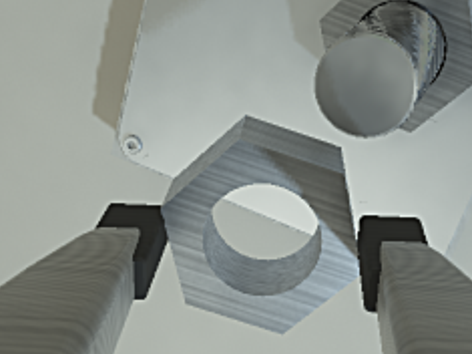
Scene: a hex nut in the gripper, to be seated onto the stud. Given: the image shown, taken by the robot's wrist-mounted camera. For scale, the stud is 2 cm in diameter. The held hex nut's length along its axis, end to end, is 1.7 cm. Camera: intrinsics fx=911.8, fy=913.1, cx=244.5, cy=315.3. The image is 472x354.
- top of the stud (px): (364, 87)
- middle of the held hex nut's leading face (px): (266, 209)
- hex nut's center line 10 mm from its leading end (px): (263, 227)
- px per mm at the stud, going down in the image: 5.5
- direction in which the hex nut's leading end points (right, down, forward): [0.06, -0.44, 0.90]
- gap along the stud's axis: 9 mm
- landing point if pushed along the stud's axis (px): (279, 193)

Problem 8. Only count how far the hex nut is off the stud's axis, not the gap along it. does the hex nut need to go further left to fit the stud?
no

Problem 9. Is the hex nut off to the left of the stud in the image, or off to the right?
It's off to the left.

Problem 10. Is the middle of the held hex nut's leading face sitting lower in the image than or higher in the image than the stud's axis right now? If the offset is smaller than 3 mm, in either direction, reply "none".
lower

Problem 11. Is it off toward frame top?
No

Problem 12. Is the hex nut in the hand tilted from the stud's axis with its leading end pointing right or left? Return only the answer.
left

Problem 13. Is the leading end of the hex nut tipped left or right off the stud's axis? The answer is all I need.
left
